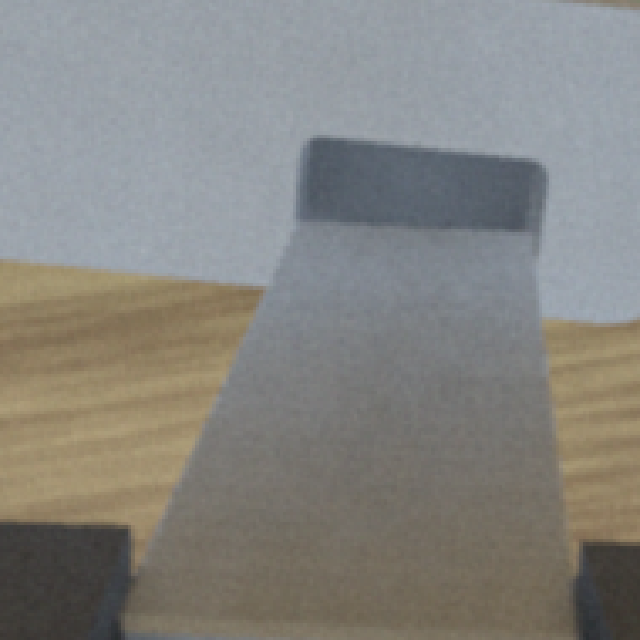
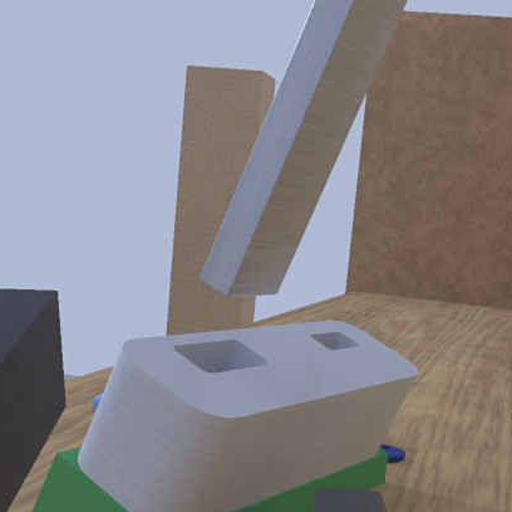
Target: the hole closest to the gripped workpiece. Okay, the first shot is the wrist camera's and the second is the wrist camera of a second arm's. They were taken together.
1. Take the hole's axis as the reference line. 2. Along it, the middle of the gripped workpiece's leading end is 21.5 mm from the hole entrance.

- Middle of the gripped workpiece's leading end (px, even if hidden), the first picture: (412, 270)
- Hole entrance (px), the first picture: (420, 205)
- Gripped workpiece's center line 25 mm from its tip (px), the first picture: (405, 317)
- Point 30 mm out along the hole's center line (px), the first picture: (420, 245)
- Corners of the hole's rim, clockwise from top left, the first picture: (301, 133), (551, 161), (536, 275), (292, 249)
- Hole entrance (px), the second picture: (223, 355)
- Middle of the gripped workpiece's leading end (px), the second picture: (238, 288)
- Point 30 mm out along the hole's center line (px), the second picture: (260, 272)
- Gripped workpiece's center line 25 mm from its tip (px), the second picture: (270, 215)
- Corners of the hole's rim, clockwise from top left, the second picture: (169, 346), (236, 339), (271, 363), (207, 374)
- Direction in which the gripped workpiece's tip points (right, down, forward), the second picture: [-0.41, 0.87, 0.29]
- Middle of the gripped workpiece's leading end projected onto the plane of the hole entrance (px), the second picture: (212, 347)
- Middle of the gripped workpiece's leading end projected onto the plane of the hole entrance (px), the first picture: (412, 240)
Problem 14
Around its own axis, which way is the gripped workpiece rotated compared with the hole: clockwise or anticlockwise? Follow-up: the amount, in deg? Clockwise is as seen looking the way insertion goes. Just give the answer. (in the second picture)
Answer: 4° anticlockwise
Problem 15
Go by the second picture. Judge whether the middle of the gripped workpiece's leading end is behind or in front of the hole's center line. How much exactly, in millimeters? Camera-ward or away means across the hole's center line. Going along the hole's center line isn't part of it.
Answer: 3.0 mm behind
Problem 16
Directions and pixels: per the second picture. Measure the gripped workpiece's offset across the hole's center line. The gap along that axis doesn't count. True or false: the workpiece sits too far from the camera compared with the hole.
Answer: True
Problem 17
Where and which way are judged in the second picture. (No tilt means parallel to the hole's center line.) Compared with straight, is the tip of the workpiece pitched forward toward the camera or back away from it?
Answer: The tip is pitched forward toward the camera.
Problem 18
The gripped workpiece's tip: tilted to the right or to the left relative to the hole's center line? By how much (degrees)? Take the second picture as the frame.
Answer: 0°
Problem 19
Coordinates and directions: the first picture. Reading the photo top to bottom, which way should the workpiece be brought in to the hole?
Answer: Toward the top
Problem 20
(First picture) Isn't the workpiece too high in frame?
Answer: No
